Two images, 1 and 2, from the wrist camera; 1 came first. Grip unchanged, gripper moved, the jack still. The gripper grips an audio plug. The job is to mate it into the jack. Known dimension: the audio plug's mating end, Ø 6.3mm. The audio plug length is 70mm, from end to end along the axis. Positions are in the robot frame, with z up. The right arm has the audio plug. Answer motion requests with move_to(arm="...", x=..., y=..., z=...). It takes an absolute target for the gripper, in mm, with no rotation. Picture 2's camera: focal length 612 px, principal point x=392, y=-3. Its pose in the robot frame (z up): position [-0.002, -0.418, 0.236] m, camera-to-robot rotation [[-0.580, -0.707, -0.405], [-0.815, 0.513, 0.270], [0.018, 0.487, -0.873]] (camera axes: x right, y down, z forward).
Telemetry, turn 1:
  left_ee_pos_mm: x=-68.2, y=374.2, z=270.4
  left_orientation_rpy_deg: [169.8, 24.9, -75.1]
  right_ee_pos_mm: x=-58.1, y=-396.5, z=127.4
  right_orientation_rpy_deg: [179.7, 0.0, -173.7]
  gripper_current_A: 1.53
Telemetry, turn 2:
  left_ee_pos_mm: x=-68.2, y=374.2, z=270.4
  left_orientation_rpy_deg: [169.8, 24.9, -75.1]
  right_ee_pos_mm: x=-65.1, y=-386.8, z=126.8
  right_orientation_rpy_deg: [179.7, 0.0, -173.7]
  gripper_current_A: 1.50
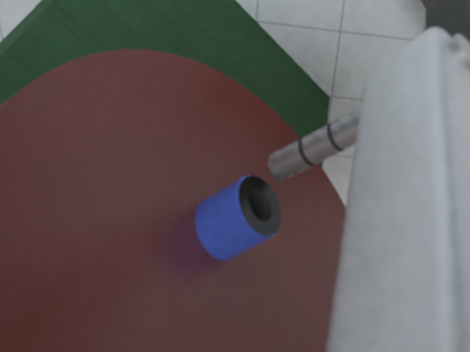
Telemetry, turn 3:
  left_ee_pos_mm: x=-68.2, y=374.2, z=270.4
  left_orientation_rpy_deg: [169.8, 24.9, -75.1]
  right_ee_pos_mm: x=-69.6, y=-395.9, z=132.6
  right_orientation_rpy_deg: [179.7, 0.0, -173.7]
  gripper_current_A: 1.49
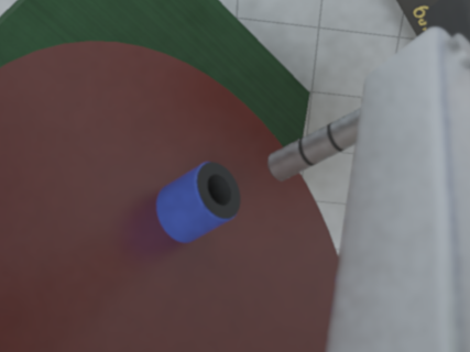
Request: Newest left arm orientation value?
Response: [169.8, 24.9, -75.1]
